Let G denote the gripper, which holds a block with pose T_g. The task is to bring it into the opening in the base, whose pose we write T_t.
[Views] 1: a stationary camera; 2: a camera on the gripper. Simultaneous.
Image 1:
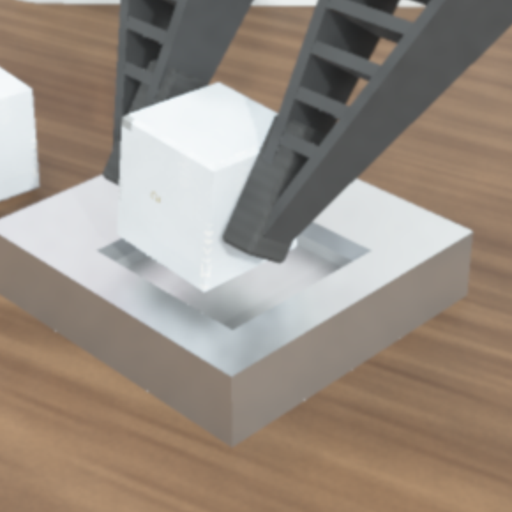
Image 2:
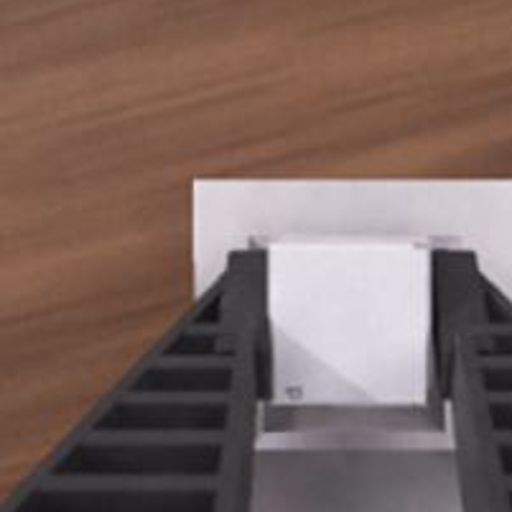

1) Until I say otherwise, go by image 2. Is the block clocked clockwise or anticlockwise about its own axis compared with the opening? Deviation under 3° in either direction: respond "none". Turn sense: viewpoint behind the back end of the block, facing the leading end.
none
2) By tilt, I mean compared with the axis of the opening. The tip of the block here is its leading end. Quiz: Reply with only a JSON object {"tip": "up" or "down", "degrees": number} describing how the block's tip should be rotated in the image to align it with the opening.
{"tip": "down", "degrees": 3}
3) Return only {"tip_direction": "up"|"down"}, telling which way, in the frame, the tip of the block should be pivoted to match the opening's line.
{"tip_direction": "down"}
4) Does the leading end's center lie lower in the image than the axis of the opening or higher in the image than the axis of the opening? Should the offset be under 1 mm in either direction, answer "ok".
Higher
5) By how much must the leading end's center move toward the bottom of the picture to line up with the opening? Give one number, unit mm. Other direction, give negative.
+5.4
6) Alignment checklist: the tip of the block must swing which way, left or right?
left
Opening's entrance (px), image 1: (234, 250)
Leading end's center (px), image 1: (206, 243)
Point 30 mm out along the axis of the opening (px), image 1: (233, 66)
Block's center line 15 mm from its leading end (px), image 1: (214, 153)
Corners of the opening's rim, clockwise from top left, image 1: (113, 250), (235, 191), (354, 250), (232, 319)
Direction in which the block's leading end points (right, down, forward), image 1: [-0.10, 0.87, 0.48]
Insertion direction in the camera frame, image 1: [-0.01, 0.89, 0.47]
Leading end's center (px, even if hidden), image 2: (357, 304)
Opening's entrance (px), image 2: (355, 342)
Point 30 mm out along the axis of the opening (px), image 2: (363, 374)
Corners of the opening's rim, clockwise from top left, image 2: (261, 249), (448, 249), (447, 435), (262, 435)
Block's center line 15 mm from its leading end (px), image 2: (351, 319)
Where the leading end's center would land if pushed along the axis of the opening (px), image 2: (356, 302)
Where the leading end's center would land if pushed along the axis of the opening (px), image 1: (206, 263)
